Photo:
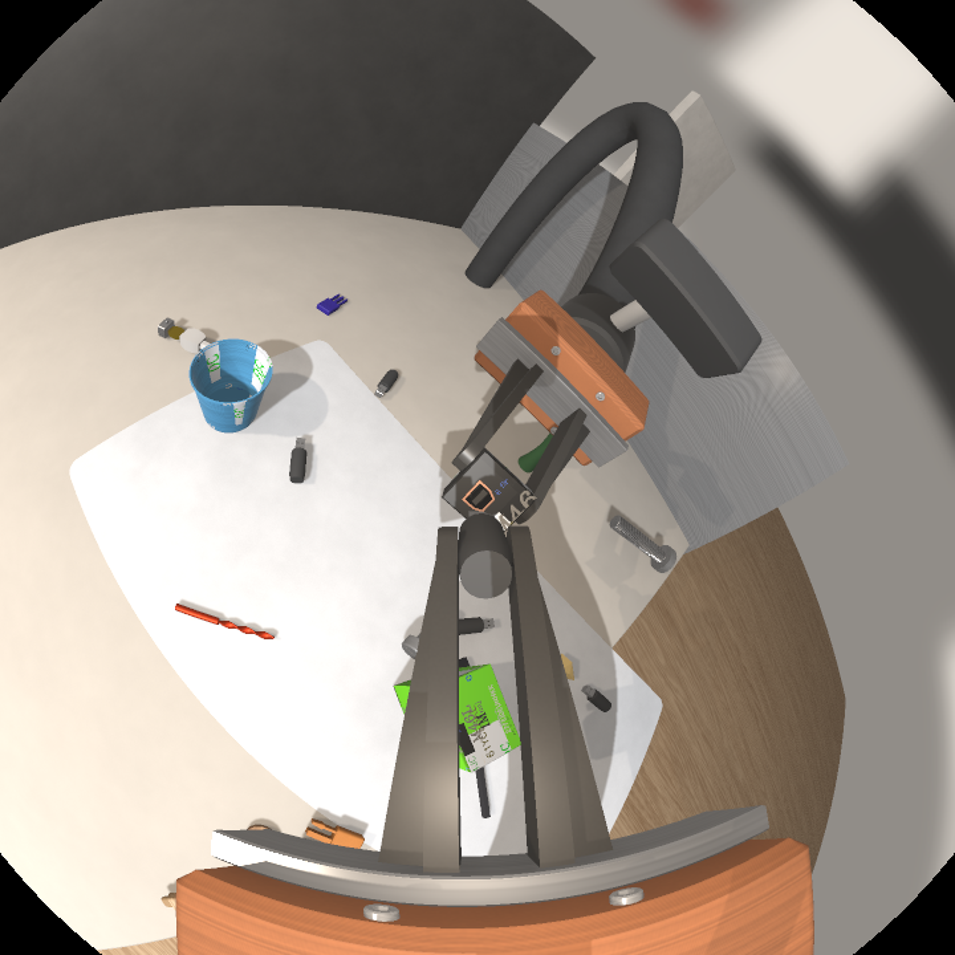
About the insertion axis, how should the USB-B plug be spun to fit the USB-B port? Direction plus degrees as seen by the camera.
CW 43°
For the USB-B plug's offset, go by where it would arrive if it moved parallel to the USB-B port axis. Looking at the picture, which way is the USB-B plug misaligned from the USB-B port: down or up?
Down
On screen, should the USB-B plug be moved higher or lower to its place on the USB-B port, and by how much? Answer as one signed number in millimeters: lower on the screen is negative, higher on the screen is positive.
+3.6 mm
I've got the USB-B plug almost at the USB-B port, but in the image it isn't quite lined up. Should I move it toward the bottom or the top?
top
